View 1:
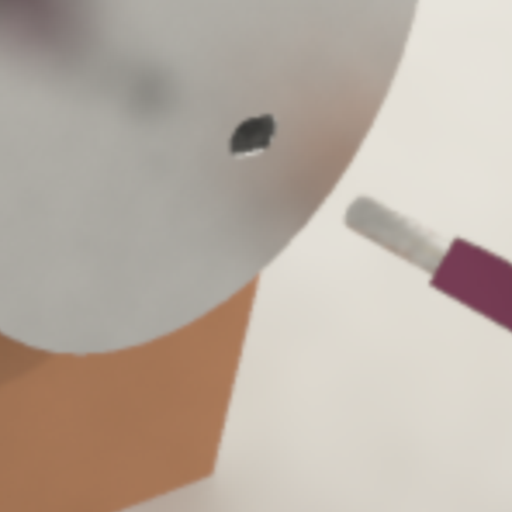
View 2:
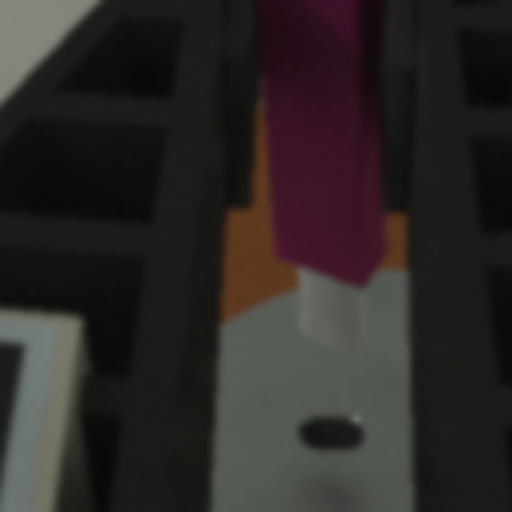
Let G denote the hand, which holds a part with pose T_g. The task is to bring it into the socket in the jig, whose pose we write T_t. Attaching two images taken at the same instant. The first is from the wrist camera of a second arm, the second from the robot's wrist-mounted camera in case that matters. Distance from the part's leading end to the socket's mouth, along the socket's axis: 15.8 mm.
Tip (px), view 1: (362,213)
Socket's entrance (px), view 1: (254,135)
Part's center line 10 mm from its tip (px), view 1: (442,258)
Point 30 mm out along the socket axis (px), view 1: (479,263)
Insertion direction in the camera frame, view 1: [-0.59, -0.45, 0.67]
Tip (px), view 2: (334,333)
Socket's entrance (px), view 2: (332,432)
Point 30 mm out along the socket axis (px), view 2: (337,255)
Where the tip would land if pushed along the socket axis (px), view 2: (331,420)
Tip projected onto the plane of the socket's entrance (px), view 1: (251,149)
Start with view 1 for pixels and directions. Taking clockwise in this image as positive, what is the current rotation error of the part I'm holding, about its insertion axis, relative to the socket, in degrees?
+26°
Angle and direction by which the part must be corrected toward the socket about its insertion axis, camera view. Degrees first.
26° counterclockwise
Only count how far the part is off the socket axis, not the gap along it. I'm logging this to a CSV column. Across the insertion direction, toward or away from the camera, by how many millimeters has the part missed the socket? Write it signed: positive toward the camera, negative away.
-1
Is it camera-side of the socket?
No.
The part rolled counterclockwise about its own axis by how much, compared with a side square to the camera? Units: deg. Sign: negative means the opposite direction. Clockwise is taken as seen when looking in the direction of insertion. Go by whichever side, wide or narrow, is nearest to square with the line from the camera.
3
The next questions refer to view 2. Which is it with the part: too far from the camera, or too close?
Too far from the camera, 2 mm.
